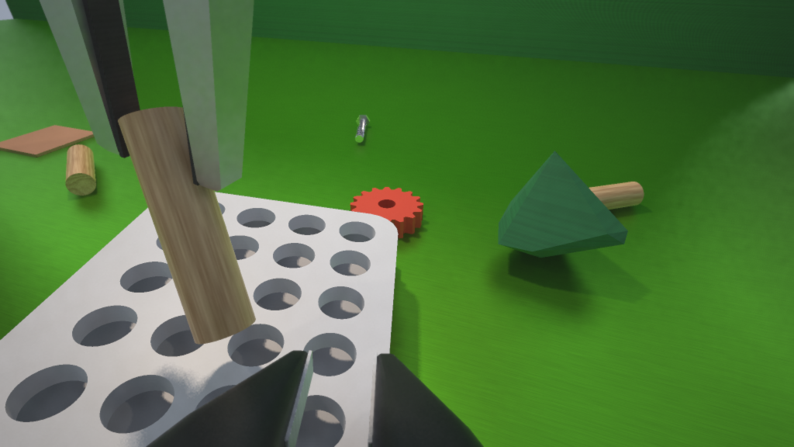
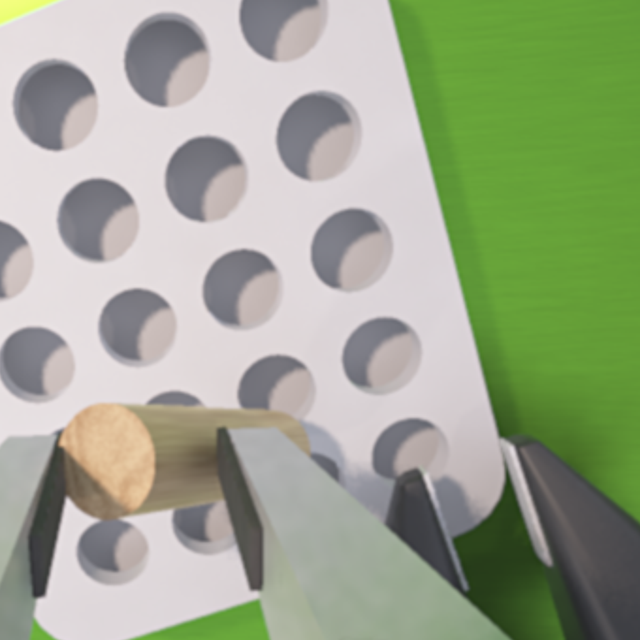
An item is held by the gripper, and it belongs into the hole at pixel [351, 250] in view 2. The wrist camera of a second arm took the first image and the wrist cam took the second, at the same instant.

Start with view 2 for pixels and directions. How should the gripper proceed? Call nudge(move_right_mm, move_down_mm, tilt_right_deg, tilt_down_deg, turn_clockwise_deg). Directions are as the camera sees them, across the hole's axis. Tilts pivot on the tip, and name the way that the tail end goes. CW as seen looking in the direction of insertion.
nudge(17.2, -40.9, 30, 14, 0)
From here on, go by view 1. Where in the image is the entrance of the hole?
[341, 302]
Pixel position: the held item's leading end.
[226, 329]
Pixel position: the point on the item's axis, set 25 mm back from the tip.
[199, 249]
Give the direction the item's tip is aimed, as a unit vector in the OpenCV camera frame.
[0.26, 0.96, 0.13]
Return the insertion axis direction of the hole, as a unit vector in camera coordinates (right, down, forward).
[-0.14, 0.83, 0.54]
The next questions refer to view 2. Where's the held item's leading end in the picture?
[271, 451]
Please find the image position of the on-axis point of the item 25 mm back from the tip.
[219, 454]
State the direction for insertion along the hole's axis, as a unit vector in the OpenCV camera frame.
[0.02, -0.30, 0.96]
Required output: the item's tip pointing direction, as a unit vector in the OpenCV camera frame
[0.52, -0.02, 0.85]
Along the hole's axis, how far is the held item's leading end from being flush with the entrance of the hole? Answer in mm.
14.4 mm
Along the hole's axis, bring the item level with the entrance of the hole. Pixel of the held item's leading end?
[263, 431]
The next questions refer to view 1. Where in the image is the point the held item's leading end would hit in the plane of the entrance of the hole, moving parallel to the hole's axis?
[230, 361]
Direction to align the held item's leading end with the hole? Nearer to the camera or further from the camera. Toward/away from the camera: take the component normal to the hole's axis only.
further
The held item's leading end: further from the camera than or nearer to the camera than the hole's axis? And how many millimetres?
23.6 mm nearer
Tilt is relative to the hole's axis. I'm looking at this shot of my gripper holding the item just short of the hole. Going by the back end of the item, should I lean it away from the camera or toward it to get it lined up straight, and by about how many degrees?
Toward the camera, 30°
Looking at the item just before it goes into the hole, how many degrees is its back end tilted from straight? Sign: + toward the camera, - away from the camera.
-30°
